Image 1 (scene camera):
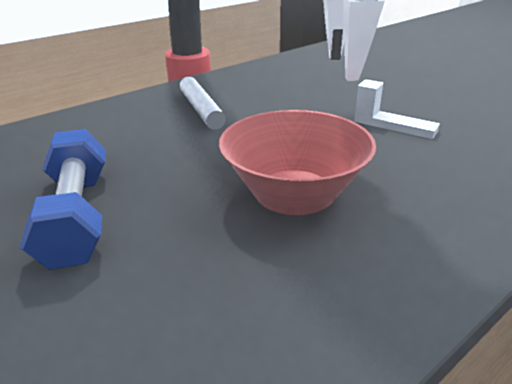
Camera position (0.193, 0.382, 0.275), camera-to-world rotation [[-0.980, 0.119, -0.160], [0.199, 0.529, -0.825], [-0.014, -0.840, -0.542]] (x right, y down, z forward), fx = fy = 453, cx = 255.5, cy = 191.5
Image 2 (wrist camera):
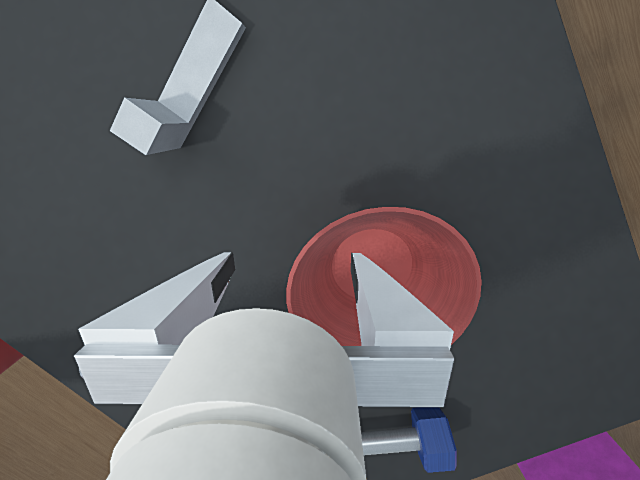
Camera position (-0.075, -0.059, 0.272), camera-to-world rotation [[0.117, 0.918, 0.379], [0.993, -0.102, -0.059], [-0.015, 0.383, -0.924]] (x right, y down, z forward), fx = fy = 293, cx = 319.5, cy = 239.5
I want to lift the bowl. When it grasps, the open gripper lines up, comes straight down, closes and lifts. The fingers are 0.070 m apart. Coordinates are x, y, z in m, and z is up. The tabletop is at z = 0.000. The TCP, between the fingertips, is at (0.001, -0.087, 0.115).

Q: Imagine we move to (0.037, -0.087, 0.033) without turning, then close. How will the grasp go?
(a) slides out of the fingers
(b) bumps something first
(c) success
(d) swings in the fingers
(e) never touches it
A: d

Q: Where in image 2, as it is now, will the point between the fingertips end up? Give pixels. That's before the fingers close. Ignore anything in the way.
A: (308, 256)
